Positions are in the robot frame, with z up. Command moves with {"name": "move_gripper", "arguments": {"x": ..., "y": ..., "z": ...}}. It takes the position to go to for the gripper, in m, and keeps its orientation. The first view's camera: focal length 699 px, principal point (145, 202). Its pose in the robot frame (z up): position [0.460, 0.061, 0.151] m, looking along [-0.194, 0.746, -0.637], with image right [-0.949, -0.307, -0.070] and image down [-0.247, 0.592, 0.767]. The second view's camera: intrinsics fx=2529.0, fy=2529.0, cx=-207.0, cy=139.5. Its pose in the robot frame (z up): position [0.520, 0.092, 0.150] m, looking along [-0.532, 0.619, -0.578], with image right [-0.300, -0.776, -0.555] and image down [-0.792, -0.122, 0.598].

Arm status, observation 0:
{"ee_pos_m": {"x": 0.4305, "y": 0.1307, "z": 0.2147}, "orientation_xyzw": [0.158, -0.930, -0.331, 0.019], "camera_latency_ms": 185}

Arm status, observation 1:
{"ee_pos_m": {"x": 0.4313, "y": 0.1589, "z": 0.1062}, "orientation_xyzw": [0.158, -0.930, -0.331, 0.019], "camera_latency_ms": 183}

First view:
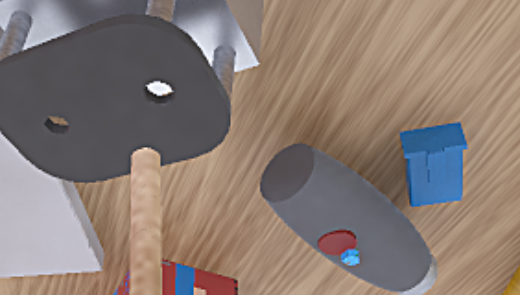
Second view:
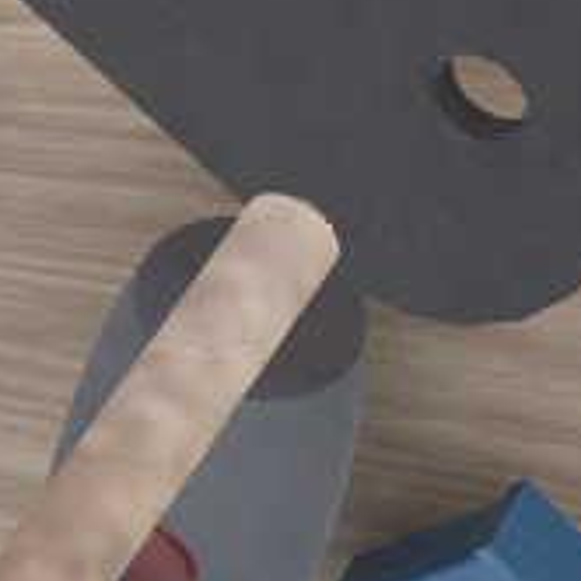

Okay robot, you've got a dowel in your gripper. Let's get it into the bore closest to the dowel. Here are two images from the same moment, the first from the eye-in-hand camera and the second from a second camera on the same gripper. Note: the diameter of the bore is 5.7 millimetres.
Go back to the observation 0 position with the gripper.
{"name": "move_gripper", "arguments": {"x": 0.4305, "y": 0.1307, "z": 0.2147}}
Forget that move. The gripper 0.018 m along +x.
{"name": "move_gripper", "arguments": {"x": 0.4493, "y": 0.1589, "z": 0.1062}}
